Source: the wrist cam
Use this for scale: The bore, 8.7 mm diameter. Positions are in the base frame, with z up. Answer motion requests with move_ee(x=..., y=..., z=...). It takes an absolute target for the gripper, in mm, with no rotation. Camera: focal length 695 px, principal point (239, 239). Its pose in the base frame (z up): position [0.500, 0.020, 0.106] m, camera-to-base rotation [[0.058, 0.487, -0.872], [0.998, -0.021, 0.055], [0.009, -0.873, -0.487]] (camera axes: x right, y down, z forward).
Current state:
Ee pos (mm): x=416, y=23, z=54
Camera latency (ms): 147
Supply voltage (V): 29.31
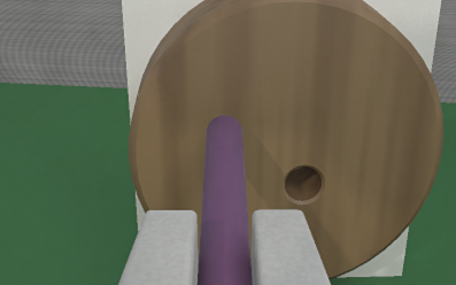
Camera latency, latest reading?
147 ms
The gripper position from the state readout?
x=416, y=23, z=54
